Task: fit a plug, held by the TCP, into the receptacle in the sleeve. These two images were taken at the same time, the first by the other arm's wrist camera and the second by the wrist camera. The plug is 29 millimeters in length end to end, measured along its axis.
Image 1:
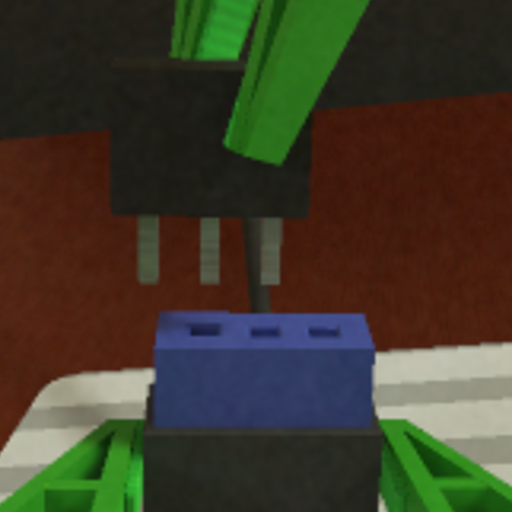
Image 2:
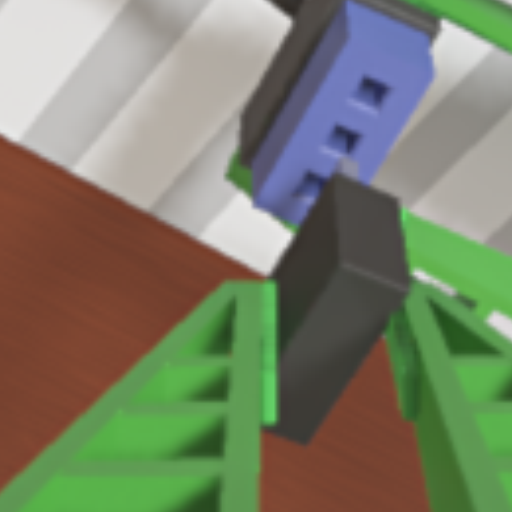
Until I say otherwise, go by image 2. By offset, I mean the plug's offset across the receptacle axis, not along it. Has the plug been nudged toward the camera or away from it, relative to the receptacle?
Away from it
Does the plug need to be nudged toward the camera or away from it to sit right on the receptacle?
Toward it
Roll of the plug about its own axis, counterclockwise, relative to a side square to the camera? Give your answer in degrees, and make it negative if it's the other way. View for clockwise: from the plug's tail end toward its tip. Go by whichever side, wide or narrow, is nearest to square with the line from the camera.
-30
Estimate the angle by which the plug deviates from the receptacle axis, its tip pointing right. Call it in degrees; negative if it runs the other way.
0
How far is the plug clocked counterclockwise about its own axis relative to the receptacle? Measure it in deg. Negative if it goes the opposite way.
-1
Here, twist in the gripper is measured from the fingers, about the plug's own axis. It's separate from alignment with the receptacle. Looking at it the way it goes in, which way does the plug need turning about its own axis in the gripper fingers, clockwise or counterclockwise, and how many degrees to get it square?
26° counterclockwise
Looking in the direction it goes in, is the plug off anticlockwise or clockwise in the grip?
clockwise
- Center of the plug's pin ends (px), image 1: (209, 280)
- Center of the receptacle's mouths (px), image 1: (263, 330)
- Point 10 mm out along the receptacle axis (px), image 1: (265, 259)
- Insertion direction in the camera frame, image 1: [-0.03, 0.96, 0.28]
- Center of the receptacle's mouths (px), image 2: (342, 142)
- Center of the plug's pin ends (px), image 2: (315, 213)
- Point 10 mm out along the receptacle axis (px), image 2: (345, 184)
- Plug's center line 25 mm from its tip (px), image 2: (321, 338)
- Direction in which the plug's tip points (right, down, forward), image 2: [-0.06, -0.46, 0.89]
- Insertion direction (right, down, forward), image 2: [-0.06, -0.46, 0.89]
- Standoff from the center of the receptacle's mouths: 0.7 cm
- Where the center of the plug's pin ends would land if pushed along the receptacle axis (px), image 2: (314, 184)
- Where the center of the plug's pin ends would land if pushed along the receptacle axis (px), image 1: (208, 328)
